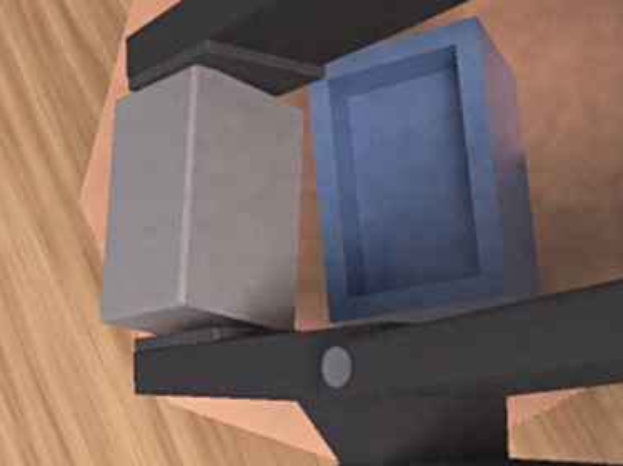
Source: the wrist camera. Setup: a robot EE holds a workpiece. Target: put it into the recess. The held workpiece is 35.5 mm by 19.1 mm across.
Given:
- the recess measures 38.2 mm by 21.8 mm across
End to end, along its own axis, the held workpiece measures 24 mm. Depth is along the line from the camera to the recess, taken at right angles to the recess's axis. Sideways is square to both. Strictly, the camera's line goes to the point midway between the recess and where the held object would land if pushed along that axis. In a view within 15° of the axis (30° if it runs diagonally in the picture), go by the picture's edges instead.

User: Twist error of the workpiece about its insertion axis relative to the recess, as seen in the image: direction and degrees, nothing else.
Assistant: clockwise 4°

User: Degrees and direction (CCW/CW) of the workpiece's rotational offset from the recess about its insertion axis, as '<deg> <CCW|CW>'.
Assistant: 4 CW

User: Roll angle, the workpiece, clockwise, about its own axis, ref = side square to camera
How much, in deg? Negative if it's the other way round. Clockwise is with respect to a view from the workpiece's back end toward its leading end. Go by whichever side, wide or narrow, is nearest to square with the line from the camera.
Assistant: -24

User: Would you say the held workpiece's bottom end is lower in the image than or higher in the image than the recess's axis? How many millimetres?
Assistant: 19.6 mm lower

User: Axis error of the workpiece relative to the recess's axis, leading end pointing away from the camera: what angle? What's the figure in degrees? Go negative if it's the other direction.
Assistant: -19

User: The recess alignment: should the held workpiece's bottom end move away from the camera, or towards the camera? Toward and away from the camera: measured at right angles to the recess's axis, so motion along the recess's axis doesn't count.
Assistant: Towards

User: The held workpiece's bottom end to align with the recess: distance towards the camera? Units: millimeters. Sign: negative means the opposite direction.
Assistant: 9.7
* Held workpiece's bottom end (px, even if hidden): [257, 232]
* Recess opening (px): [400, 173]
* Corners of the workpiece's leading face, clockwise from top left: [224, 146], [302, 117], [294, 330], [213, 343]
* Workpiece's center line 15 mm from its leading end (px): [188, 209]
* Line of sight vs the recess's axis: 23°
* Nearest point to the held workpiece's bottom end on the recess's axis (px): [372, 151]
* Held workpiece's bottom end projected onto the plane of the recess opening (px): [292, 248]
